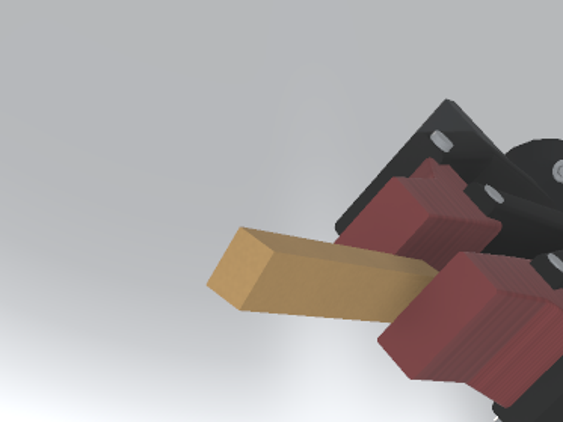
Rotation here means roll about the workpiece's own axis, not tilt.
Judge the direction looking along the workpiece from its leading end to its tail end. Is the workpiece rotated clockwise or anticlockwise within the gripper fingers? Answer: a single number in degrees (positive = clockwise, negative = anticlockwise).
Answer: -12
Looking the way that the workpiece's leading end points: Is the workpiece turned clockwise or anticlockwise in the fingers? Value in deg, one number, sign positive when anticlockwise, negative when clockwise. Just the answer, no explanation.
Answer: -12
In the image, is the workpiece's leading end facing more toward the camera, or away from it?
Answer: Toward
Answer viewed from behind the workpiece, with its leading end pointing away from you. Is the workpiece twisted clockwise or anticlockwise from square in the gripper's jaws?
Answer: Clockwise
